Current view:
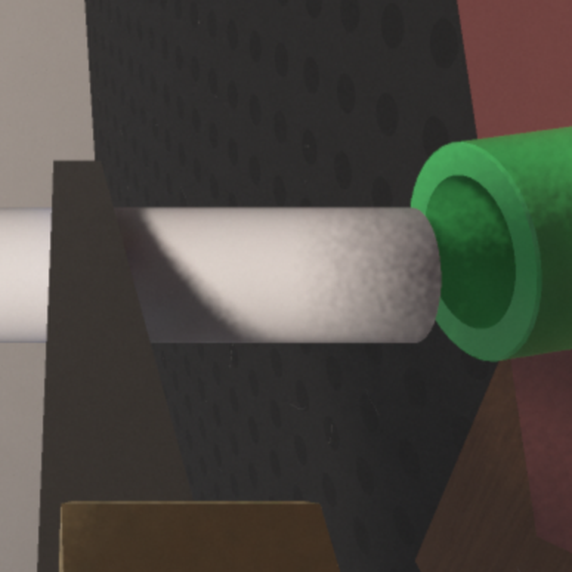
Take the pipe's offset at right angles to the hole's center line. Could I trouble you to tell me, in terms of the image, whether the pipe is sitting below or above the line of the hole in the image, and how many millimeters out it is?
Below, 2.1 mm
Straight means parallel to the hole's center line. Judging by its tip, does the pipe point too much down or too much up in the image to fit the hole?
down
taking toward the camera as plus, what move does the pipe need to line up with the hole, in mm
-2.3 mm
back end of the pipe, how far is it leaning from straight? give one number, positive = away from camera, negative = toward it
+5°
